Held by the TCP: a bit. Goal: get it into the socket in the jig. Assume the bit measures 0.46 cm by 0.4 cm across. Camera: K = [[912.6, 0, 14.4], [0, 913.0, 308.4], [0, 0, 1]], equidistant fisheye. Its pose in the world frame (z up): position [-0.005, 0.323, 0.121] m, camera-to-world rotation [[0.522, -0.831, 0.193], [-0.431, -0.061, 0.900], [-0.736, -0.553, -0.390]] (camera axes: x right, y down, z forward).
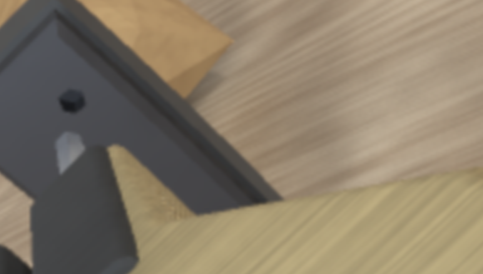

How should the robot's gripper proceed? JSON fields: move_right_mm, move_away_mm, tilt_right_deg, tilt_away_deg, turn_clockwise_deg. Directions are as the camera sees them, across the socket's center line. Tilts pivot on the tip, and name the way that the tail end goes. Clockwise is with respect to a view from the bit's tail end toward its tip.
{"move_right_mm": 1.5, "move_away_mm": 0.4, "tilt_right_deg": -1, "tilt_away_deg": 7, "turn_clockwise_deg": 0}
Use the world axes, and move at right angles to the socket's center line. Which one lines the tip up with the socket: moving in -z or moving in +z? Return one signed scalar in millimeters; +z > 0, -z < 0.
-1
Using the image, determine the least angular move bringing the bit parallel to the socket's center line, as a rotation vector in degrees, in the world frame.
[4, -3, -5]
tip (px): (69, 144)
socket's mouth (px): (72, 101)
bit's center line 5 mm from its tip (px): (71, 153)
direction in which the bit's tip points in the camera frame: [0.00, -0.46, 0.89]
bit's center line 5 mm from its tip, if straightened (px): (71, 157)
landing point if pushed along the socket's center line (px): (63, 100)
